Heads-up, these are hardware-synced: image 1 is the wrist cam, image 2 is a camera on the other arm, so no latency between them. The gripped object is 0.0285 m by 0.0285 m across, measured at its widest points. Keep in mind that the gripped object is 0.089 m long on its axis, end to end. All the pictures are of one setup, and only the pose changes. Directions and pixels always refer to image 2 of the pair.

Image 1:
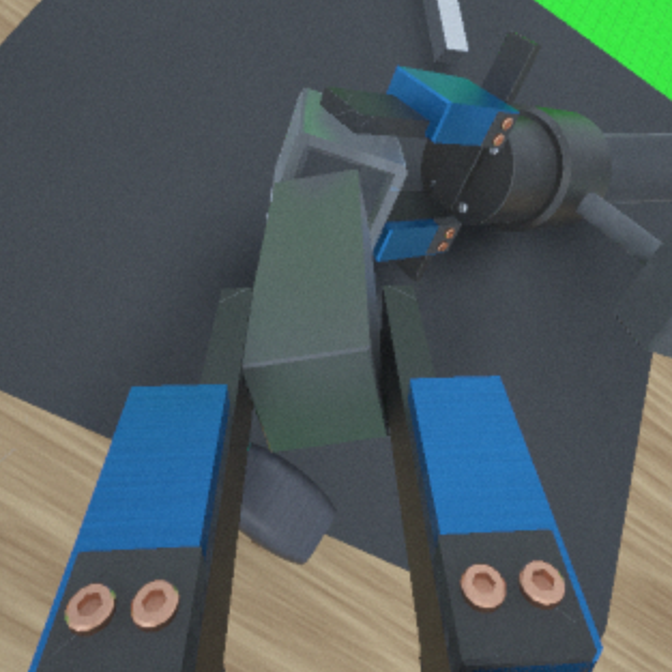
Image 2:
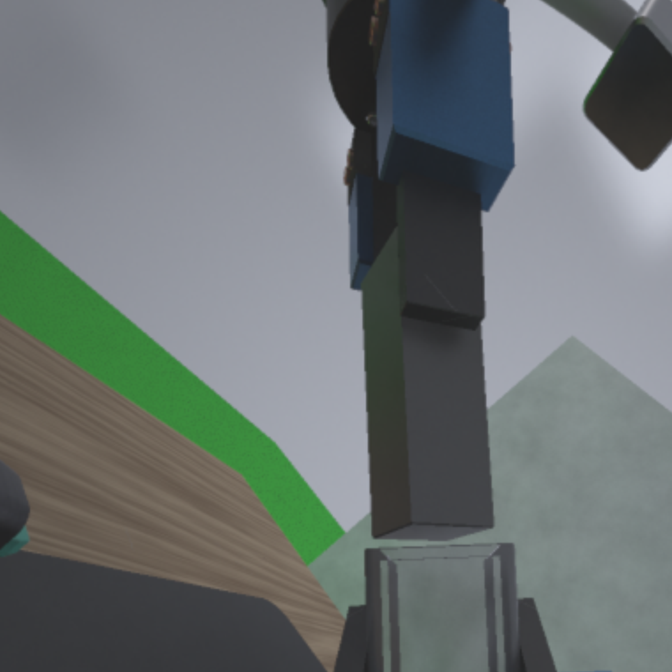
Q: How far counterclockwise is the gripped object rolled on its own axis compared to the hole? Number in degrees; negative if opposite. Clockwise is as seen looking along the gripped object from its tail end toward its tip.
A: 30.4
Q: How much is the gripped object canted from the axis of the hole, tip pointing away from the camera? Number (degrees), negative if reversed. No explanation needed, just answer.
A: -0.9
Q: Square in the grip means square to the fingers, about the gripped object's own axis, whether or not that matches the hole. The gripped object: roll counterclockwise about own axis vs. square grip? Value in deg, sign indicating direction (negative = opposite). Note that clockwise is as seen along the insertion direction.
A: 11.1
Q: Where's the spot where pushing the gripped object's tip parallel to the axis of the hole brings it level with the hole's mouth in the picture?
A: (432, 554)

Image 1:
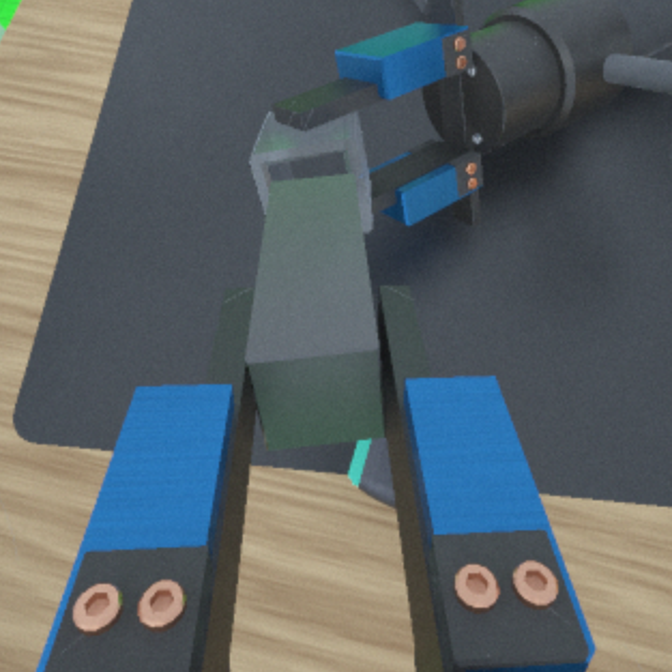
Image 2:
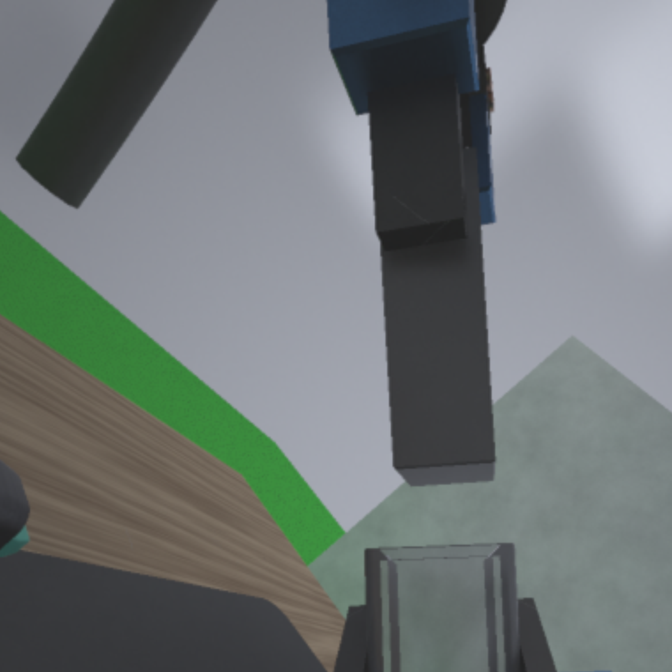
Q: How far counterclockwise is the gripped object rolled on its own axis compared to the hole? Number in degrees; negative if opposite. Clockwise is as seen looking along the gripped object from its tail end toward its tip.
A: -5.5
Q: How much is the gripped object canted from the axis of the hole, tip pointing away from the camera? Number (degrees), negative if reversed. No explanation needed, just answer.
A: 3.0
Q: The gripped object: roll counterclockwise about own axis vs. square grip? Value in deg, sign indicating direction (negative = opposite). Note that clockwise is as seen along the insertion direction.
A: 6.2
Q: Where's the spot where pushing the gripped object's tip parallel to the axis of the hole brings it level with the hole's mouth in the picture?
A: (451, 551)
